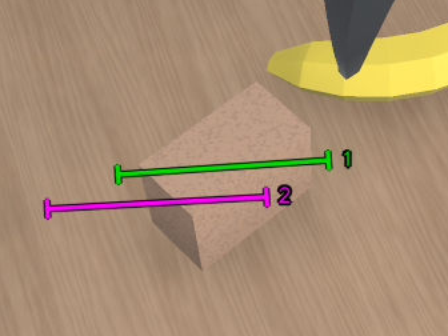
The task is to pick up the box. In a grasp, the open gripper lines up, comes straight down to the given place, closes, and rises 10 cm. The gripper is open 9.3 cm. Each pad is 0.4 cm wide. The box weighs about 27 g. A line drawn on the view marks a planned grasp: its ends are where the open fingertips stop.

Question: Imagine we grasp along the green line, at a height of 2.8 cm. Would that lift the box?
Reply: Yes.
